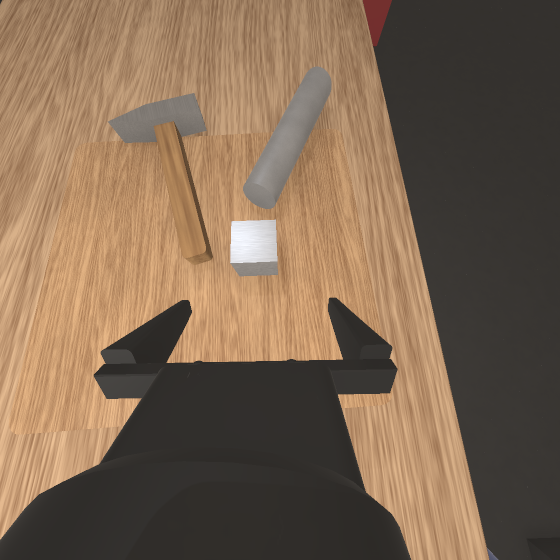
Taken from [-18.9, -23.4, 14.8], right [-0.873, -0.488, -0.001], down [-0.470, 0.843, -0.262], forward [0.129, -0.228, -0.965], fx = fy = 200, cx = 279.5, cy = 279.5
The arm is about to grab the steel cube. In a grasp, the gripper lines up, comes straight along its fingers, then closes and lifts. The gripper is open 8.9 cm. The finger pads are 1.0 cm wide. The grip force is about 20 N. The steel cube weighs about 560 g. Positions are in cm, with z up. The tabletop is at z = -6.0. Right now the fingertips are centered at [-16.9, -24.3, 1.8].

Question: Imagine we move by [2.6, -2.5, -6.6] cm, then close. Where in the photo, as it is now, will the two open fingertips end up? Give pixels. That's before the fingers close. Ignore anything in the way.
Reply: [212, 281] and [300, 279]

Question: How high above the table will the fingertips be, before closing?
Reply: 1.2 cm

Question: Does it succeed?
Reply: No.
